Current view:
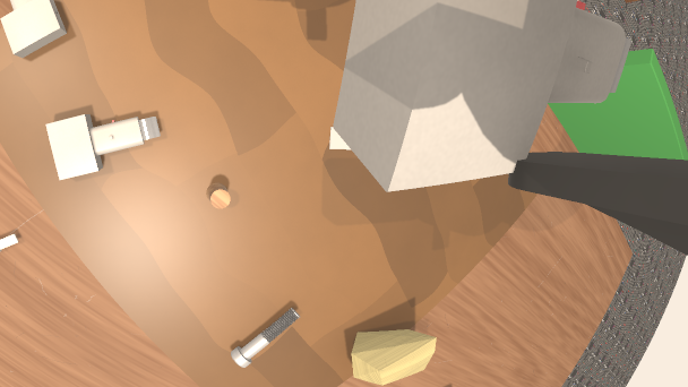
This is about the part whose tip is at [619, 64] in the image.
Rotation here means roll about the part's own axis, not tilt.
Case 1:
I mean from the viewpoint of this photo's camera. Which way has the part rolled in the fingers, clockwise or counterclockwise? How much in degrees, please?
clockwise, 26 deg
